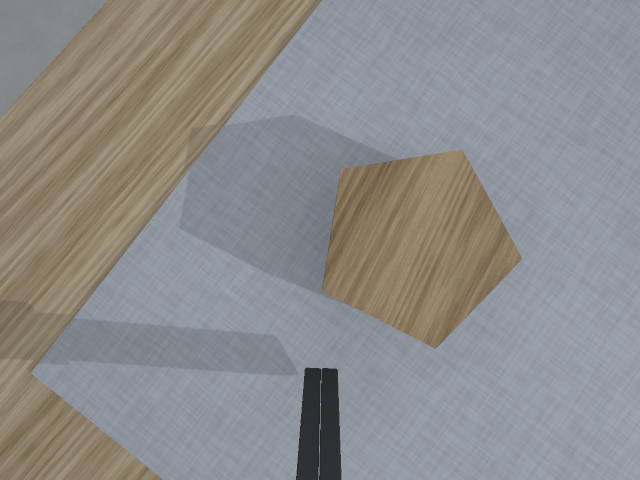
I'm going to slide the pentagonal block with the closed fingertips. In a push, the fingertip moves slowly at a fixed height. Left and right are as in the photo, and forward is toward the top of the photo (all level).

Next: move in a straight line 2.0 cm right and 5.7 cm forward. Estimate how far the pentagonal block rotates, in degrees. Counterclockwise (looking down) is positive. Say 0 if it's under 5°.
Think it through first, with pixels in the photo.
The push goes from [321, 380] to [374, 220].
In the photo, it goes mostly up.
The center of mass is at [405, 245]. Projected to the push's height, it's at [401, 246].
The push's line passes left of the center of mass.
Pushing up, left of the center of mass, turns it clockwise.
Answer: -34
